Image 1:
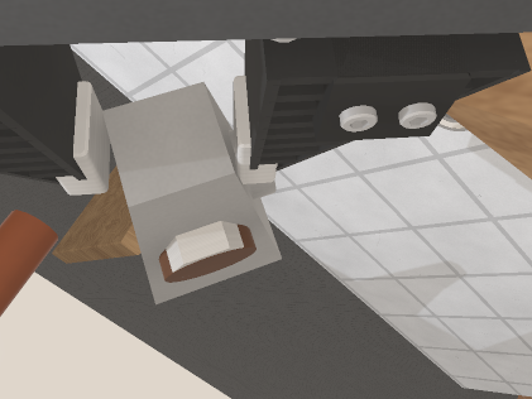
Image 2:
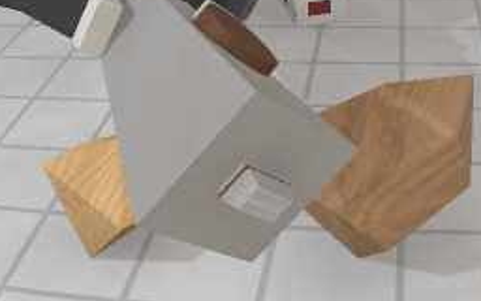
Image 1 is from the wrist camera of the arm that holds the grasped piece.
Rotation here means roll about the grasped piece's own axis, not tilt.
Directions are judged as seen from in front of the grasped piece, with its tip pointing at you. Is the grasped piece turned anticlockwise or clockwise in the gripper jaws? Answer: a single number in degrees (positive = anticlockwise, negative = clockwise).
-14.4

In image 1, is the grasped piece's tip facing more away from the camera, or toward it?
away

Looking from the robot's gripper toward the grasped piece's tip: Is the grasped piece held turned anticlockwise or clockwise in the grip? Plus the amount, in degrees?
14.4° anticlockwise
